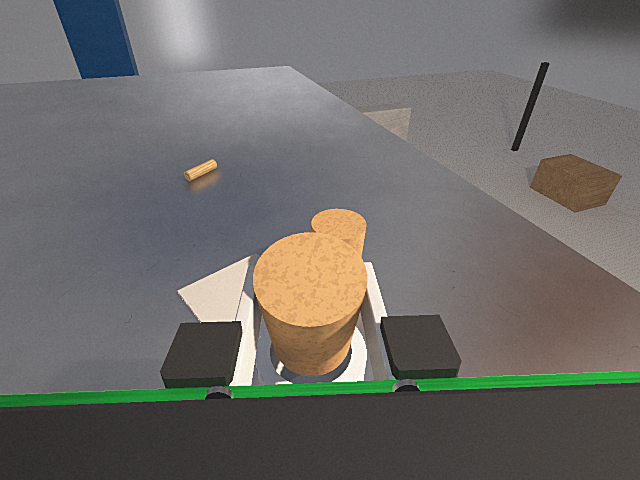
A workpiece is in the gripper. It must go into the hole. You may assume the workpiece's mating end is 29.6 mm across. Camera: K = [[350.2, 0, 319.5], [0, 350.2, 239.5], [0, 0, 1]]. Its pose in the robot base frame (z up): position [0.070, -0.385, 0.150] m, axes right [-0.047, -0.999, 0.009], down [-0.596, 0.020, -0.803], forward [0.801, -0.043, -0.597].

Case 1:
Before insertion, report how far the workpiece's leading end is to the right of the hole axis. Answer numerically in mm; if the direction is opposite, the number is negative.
0.4
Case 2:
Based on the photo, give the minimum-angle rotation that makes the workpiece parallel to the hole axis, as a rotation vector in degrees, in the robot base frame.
[1, 12, 0]
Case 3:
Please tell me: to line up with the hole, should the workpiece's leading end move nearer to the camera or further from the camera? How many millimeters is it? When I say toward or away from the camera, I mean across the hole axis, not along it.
nearer, 1.0 mm
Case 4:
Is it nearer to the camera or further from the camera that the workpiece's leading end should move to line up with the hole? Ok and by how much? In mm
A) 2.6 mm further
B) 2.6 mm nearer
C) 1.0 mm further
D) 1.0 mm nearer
D
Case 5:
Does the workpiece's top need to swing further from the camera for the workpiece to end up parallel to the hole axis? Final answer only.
yes
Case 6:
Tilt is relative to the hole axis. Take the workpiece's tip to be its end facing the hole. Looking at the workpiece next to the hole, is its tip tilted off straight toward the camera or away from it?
Its tip is tilted off away from the camera.
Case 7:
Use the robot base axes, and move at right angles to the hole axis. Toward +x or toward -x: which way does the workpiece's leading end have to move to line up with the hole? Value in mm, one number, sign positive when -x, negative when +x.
1.0
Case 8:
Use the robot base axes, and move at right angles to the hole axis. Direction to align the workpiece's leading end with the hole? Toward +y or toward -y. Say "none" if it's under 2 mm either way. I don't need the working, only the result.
none
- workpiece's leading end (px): (311, 337)
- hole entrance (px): (310, 348)
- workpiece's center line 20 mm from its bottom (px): (311, 309)
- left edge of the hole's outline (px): (270, 349)
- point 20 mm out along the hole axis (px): (310, 311)
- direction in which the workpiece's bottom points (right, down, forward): [-0.01, 0.66, 0.75]
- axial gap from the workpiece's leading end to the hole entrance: 5.1 mm
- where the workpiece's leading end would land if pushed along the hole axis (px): (311, 346)
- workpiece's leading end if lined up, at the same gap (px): (310, 339)
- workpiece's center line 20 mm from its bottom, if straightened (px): (311, 298)
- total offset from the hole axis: 1.1 mm
